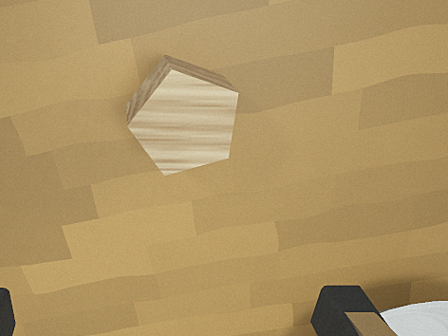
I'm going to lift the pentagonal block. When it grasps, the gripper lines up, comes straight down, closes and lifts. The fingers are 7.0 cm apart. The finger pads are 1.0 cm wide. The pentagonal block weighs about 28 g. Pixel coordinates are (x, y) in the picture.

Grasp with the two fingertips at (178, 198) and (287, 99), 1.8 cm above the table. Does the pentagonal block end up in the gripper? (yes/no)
no
